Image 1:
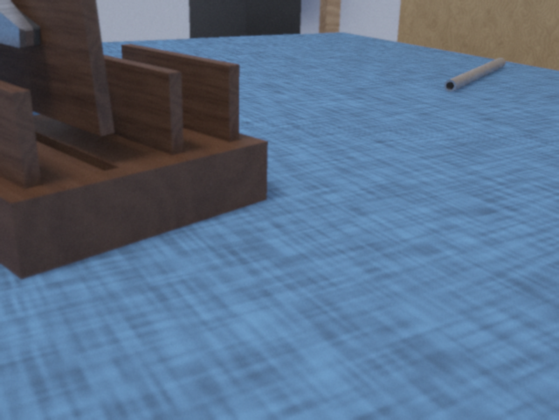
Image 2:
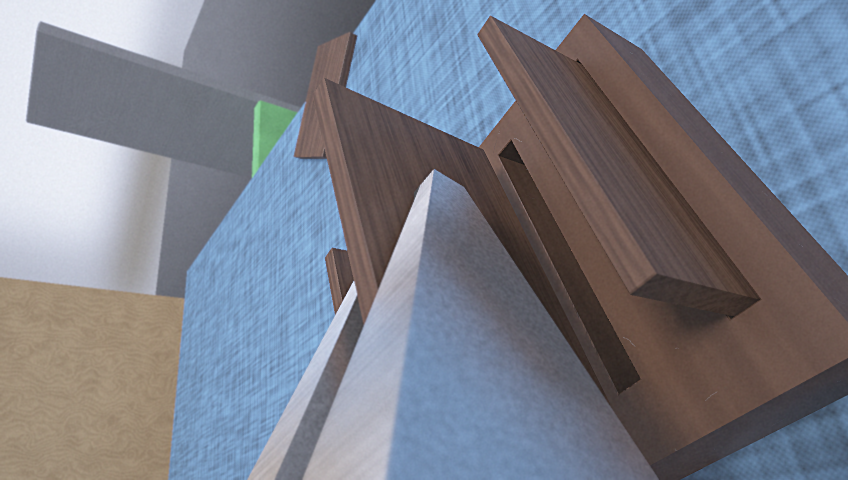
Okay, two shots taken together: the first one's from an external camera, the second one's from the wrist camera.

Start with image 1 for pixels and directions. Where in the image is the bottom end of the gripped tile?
(54, 115)

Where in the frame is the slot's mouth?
(58, 145)

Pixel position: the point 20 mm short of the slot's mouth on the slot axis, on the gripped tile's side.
(51, 82)

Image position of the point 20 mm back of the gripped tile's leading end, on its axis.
(43, 52)

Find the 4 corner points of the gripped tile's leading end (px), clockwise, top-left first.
(4, 101), (16, 98), (114, 133), (101, 136)

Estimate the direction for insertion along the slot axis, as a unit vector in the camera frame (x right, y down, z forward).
[-0.02, 0.93, 0.37]

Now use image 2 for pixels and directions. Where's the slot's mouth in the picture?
(555, 247)

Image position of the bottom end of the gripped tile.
(528, 261)

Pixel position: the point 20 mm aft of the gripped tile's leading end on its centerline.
(452, 237)

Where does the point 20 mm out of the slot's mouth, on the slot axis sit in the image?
(482, 228)

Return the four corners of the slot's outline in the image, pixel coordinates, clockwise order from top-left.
(510, 139), (640, 379), (618, 394), (497, 155)

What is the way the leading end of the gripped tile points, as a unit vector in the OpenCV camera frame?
[0.78, 0.23, 0.59]

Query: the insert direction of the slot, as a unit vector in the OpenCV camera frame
[0.81, 0.18, 0.55]

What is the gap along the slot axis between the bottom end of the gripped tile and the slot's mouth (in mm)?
9

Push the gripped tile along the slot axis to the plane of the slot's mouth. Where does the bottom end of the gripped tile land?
(558, 267)

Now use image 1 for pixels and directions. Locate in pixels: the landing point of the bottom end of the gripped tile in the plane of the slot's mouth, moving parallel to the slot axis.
(57, 142)

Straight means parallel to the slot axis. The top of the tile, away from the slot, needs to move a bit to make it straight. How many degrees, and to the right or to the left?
4° to the right

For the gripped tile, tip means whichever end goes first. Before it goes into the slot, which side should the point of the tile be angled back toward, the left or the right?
It should be angled back toward the left.

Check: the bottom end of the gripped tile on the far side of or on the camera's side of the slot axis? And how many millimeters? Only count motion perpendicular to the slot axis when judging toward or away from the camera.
5 mm to the far side

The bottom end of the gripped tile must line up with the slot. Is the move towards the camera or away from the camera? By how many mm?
5 mm towards

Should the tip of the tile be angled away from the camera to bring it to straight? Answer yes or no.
no

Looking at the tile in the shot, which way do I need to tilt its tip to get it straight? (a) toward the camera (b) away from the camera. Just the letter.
a
